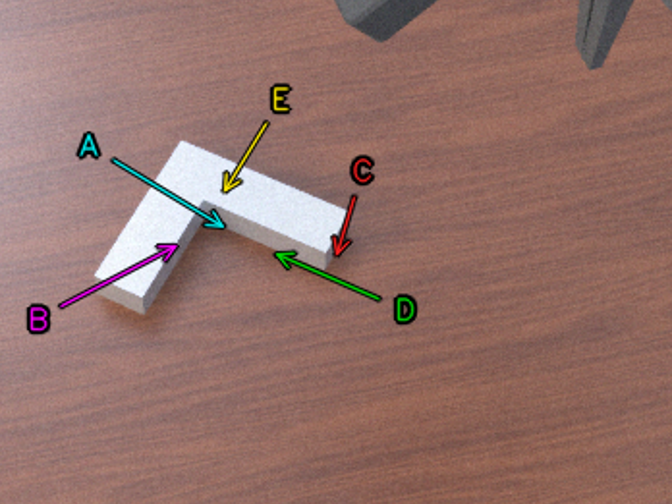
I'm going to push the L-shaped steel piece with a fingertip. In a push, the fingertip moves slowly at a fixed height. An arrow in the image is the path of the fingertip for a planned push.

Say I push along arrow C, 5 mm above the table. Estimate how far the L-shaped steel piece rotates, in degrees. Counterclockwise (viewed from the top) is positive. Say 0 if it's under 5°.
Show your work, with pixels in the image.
The push goes from (354, 197) to (337, 254).
In the image, it goes mostly down.
The center of mass is at (211, 221). Projected to the push's height, it's at (212, 225).
The push's line passes right of the center of mass.
Pushing down, right of the center of mass, turns it clockwise.
Answer: -16
